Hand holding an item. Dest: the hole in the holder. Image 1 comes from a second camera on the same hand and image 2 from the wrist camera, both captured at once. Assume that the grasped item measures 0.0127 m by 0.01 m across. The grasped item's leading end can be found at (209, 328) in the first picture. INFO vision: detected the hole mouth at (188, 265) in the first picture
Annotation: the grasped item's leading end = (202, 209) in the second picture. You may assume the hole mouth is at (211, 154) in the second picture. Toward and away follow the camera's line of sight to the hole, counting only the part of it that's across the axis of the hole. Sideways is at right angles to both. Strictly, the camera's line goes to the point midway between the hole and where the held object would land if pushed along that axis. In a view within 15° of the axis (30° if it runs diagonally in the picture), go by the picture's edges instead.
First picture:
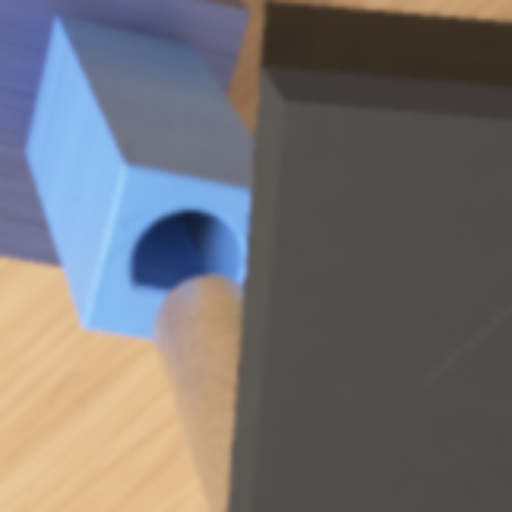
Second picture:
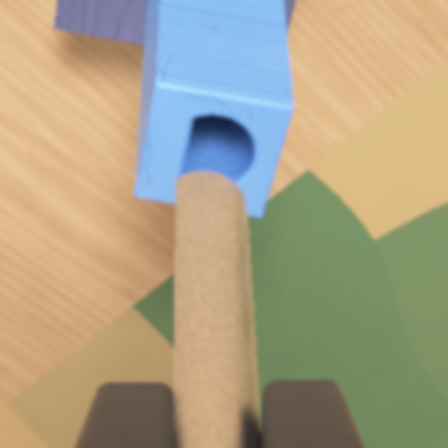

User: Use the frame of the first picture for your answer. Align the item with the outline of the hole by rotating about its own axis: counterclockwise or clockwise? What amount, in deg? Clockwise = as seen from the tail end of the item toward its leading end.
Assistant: 12° clockwise
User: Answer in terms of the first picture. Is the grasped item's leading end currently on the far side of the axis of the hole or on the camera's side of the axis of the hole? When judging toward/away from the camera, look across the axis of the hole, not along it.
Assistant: Far side
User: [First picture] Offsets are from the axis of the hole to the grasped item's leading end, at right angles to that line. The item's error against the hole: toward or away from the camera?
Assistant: Away
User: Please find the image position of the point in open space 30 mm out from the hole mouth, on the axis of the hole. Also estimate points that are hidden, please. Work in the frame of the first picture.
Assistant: (245, 384)
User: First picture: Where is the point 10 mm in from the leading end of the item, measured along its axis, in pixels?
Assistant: (225, 369)
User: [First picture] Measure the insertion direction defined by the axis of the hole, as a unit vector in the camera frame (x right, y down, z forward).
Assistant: [-0.25, -0.52, 0.82]
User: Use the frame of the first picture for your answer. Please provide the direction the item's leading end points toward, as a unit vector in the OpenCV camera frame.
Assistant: [-0.22, -0.51, 0.83]
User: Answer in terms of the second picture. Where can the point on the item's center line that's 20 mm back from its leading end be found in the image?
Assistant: (203, 296)
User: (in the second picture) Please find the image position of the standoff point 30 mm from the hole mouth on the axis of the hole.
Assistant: (213, 282)
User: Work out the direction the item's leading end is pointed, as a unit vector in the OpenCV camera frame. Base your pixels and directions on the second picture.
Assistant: [-0.02, -0.69, 0.73]
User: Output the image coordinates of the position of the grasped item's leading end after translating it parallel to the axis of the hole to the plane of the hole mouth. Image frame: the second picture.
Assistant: (202, 152)
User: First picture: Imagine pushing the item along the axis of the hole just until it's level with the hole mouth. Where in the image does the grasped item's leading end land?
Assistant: (184, 276)
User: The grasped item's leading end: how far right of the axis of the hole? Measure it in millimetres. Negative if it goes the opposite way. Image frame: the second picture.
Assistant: -1
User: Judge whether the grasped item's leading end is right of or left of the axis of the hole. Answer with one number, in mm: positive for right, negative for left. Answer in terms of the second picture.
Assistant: -1
